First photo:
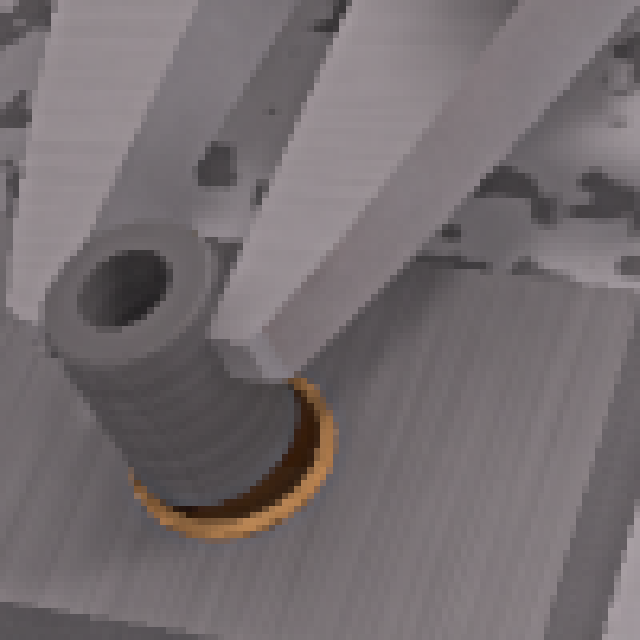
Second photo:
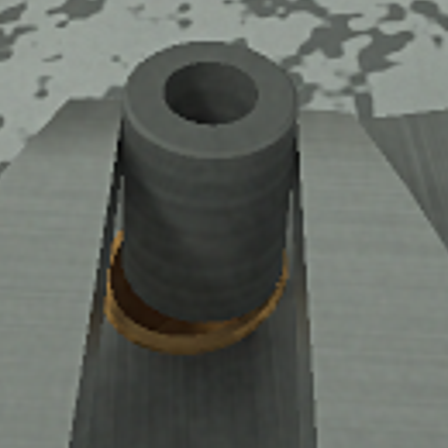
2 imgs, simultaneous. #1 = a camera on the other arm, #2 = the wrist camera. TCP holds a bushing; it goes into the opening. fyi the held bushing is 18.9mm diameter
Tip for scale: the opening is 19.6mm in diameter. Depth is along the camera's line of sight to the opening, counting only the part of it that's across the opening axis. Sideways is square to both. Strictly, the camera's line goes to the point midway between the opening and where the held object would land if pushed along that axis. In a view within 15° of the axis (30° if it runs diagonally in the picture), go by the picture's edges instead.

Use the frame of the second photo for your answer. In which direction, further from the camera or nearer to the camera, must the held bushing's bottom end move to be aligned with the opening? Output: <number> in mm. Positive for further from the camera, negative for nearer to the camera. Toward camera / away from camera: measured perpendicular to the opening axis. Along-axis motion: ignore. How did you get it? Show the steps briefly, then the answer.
The second photo: lower end at x=202, y=255, opening at x=191, y=265
The first photo: lower end at x=214, y=432, opening at x=230, y=444
Let g be the gap along the axis, d the offset away from the second photo's camera, and s the offset to the right in the second photo
s ≈ 1.5 mm
In the second photo it looks 0.8 mm out along the axis: 0.67 g + 0.74 d - 0.01 s = 0.8
In the first photo it looks 1.8 mm out along the axis: 0.61 g - 0.69 d + 0.4 s = 1.8
Solving: g = 1.6 mm, d = -0.3 mm
So: +0.3
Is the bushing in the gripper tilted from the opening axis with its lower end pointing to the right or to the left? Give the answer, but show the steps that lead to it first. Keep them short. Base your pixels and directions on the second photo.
Lower end at x=202, y=255
20 mm back along its center line: x=209, y=123
If it were straight, that would be at x=180, y=124
The difference has a component of 28.7 px to the right
At about 9.18 px/mm, that's 28.7 / 9.18 = 3.1 mm
Its upper end leans asin(3.1 / 20) = 9° that way, so its lower end points to the left
So: Left
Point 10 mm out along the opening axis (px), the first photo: x=209, y=390
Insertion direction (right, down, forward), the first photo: [0.04, 0.54, 0.84]
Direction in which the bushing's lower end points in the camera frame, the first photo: [0.19, 0.56, 0.81]
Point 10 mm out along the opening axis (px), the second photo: x=180, y=203
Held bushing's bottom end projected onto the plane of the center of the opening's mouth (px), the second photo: x=204, y=265
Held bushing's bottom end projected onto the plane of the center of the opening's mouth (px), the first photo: x=217, y=441
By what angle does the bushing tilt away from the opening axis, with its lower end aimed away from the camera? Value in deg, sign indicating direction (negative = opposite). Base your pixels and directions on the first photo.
-6
